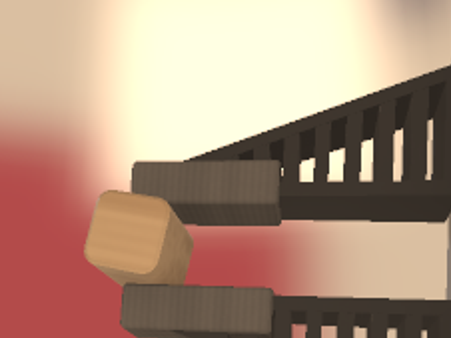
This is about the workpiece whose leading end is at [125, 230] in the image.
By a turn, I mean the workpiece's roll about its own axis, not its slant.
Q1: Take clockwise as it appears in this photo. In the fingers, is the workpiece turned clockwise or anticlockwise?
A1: Clockwise
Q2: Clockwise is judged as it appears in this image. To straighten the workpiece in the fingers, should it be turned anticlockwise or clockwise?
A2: Anticlockwise
